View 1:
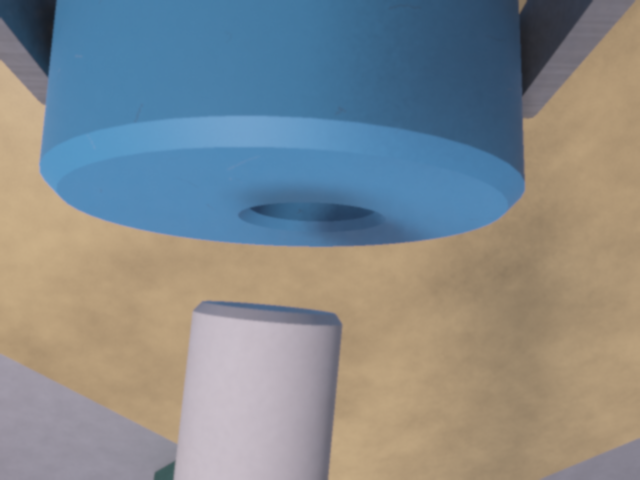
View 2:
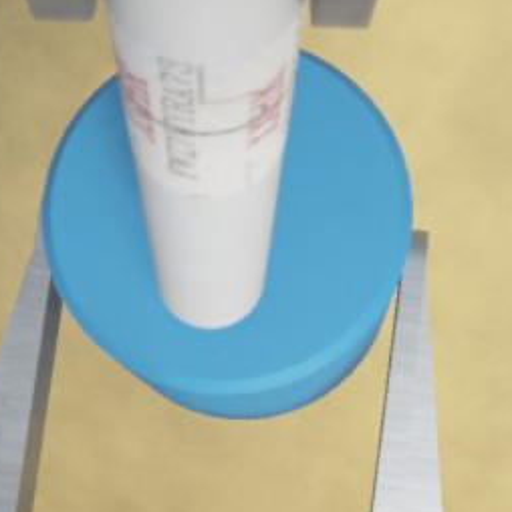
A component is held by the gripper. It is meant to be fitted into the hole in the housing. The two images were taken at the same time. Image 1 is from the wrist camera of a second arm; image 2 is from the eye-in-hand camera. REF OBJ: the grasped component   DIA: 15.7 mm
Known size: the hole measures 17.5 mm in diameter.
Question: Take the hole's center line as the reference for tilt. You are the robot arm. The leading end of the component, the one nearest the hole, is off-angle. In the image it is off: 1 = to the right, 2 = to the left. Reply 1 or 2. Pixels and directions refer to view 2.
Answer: 2

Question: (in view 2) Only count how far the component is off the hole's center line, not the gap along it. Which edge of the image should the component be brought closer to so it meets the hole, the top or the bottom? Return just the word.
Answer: top

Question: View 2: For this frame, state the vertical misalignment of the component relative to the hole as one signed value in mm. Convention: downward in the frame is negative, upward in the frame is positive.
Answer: -17 mm

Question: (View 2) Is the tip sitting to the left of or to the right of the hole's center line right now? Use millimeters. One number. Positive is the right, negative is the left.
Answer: +2

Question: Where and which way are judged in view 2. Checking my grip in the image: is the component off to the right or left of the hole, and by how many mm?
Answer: Right, 2 mm

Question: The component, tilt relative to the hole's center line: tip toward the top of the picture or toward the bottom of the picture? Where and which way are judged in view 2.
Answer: Down

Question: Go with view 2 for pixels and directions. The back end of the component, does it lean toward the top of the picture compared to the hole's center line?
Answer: Yes
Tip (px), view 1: [269, 307]
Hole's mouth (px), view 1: [312, 219]
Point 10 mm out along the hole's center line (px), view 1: [310, 291]
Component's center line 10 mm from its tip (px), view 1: [259, 403]
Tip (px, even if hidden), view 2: [210, 278]
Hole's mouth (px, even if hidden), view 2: [205, 189]
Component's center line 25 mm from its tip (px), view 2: [209, 224]
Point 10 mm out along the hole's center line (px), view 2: [199, 171]
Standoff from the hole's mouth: 13 mm
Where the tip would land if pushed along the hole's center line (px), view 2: [217, 294]
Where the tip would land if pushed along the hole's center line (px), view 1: [274, 187]
